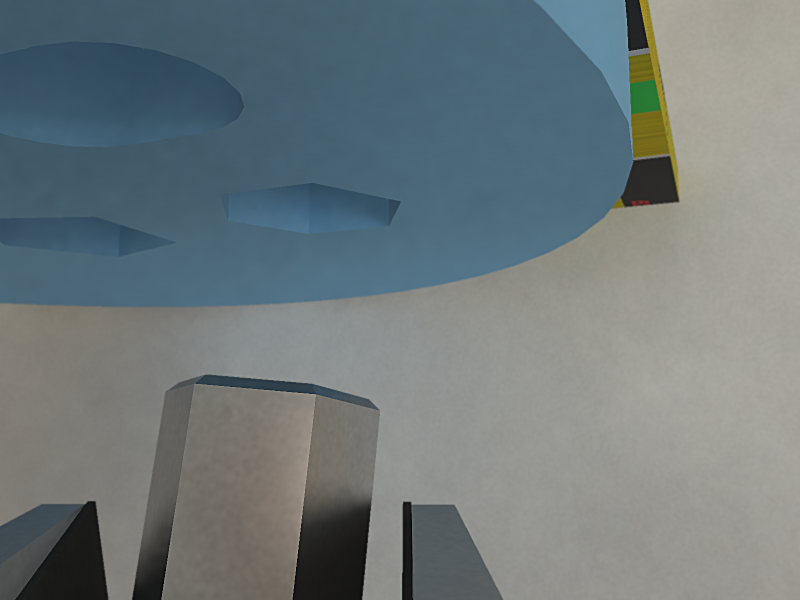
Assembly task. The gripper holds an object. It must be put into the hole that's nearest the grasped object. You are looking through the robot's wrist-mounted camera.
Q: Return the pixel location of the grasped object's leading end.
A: x=273, y=390

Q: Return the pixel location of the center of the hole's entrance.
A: x=310, y=211

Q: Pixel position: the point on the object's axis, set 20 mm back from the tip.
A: x=250, y=573

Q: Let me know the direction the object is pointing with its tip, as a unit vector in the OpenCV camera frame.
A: [0.09, -0.97, 0.24]

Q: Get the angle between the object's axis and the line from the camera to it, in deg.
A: 84°

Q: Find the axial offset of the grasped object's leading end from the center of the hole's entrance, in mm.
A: 23.2 mm

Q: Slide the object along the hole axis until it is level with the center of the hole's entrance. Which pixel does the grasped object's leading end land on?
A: x=278, y=195

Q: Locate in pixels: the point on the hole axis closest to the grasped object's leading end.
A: x=307, y=392

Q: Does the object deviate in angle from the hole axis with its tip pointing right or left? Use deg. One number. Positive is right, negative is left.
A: 6

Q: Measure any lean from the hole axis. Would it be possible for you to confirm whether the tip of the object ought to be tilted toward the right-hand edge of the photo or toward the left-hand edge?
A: It ought to be tilted toward the left-hand edge.

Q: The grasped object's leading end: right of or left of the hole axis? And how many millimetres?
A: Left, 4.0 mm

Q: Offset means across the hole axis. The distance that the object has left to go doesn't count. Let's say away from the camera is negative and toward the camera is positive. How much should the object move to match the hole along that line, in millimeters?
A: -6.9 mm

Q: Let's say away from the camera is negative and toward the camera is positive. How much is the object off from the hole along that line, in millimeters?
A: +6.9 mm

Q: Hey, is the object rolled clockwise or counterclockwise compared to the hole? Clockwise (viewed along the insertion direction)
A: Clockwise

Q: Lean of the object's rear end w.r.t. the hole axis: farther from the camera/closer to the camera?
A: Closer

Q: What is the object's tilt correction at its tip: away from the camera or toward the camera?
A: The tip needs 5° toward the camera.
